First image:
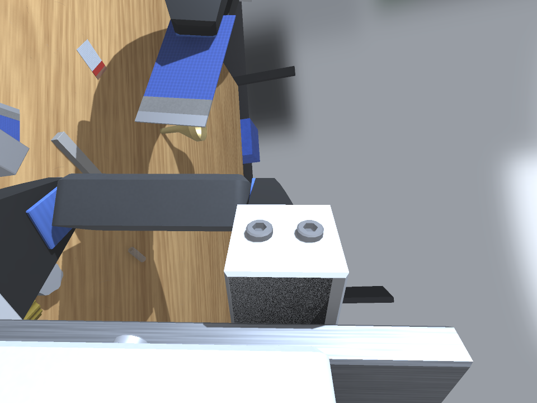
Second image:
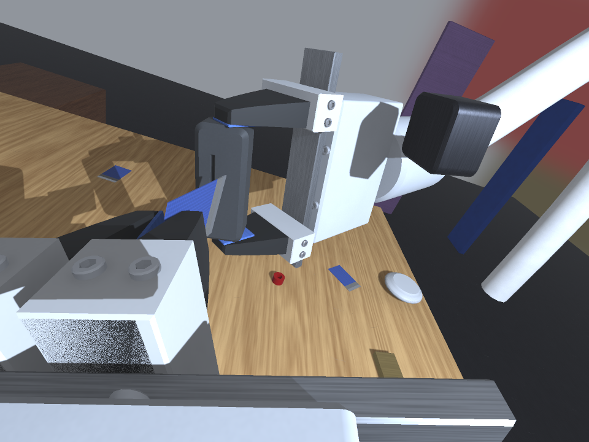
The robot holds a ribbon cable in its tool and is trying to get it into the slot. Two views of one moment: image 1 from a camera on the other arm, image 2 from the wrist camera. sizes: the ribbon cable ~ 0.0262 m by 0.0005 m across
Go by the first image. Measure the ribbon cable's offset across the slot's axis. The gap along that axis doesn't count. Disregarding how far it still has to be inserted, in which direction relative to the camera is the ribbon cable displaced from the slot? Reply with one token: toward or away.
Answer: toward

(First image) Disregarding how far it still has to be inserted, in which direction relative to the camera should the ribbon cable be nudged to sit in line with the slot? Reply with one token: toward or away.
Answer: away

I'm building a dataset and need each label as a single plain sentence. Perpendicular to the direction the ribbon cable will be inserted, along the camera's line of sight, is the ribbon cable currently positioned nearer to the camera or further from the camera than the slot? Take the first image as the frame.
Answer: It is positioned nearer to the camera.

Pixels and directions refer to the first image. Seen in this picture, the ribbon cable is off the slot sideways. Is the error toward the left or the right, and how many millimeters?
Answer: Toward the left, 3.7 mm

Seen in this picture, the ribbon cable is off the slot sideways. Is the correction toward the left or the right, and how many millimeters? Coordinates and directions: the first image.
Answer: Toward the right, 3.7 mm

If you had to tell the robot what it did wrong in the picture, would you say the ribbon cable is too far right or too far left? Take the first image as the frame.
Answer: I'd say it's too far left.

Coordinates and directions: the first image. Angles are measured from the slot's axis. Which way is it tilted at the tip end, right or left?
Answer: left

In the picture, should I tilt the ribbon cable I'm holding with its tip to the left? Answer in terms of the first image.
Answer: No
